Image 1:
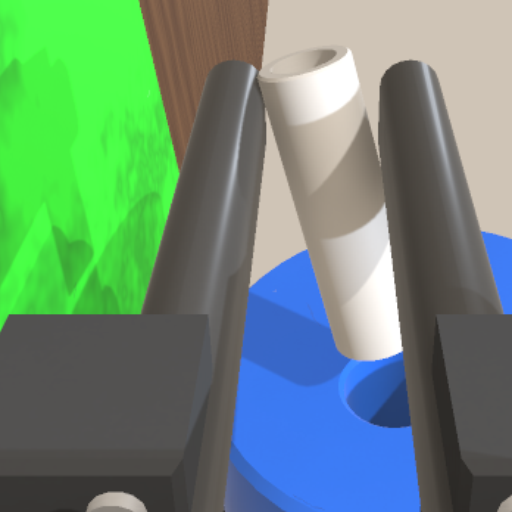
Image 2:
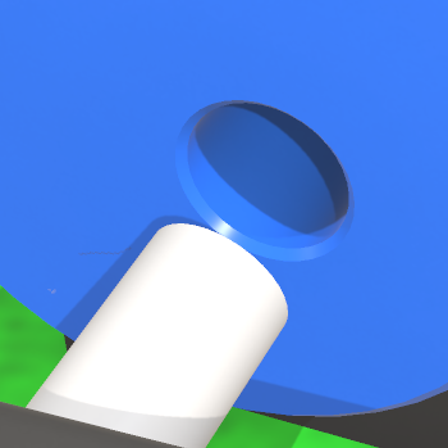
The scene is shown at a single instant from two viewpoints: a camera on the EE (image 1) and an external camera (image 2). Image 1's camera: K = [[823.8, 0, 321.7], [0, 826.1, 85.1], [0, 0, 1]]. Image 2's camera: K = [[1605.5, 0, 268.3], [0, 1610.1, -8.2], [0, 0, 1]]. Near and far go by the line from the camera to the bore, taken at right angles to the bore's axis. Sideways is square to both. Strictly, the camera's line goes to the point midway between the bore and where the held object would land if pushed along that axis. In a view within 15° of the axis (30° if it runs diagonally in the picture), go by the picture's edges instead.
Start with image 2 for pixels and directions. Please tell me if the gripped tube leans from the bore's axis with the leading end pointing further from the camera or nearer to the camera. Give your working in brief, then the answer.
If it were straight, the gripped tube would be seen about 49° from end-on
It's seen about 61° from end-on
Its rear end leans 61 - 49 = 12° further from the camera, so its leading end points nearer to the camera
Answer: nearer
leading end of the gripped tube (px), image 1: (377, 332)
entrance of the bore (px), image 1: (393, 384)
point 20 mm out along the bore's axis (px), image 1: (390, 313)
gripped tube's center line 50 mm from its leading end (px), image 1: (319, 120)
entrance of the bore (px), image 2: (262, 182)
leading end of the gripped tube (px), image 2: (218, 280)
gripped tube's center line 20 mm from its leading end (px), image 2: (128, 410)
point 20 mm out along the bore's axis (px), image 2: (194, 282)
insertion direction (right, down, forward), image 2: [0.40, -0.49, 0.77]
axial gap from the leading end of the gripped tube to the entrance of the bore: 15.8 mm
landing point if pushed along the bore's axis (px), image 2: (271, 202)
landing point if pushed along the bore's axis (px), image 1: (381, 388)
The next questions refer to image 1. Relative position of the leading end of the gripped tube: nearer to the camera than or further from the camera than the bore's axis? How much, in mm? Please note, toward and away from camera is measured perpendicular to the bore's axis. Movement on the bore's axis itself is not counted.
nearer, 1.1 mm
